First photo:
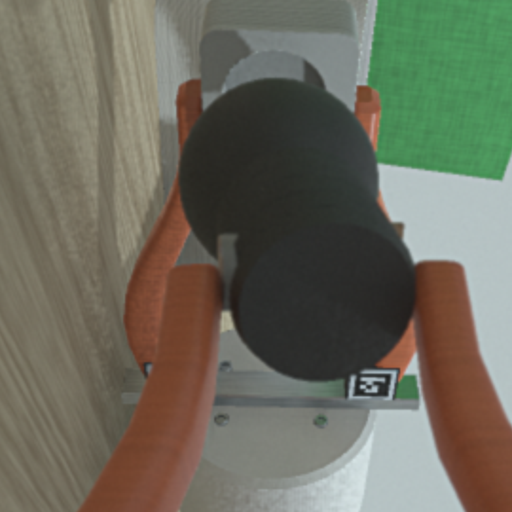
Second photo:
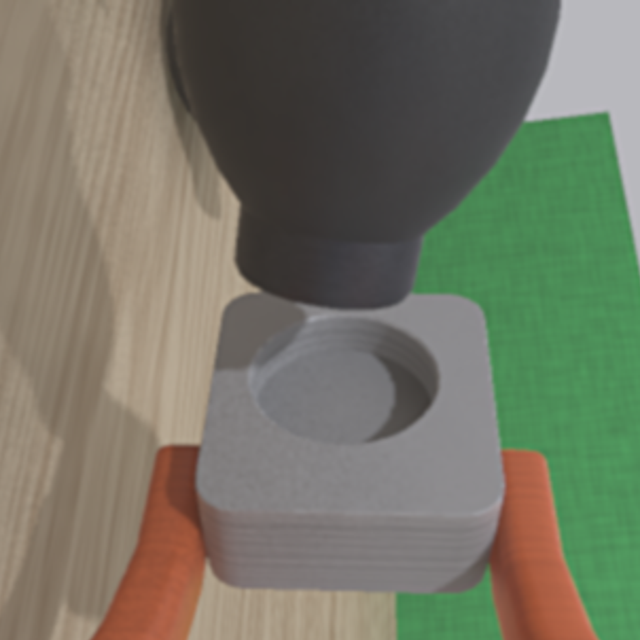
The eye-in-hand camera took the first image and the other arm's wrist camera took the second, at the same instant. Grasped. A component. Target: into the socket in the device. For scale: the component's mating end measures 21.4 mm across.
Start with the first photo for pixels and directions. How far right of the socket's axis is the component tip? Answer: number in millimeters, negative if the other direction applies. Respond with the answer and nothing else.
-2.6
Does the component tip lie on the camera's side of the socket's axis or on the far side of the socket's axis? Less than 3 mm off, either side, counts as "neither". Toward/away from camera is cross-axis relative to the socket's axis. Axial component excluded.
neither
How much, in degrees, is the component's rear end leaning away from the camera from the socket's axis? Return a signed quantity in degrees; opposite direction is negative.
-20
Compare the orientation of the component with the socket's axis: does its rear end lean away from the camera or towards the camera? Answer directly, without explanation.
towards
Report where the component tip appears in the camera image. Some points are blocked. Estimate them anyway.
(261, 137)
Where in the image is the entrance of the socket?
(274, 97)
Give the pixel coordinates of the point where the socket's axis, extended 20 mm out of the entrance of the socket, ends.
(272, 148)
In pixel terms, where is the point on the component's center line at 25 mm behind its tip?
(276, 175)
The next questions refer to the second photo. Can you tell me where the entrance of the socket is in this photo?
(344, 375)
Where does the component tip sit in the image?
(322, 278)
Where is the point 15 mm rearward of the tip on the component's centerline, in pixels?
(343, 146)
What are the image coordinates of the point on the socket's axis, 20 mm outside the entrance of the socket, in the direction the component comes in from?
(345, 245)
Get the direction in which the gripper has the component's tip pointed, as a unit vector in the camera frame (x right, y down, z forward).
[-0.15, 0.85, 0.51]
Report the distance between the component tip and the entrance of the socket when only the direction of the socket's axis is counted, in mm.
15.6
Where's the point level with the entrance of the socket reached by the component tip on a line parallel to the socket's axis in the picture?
(323, 376)
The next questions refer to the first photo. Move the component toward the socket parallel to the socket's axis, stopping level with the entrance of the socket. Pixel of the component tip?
(263, 98)
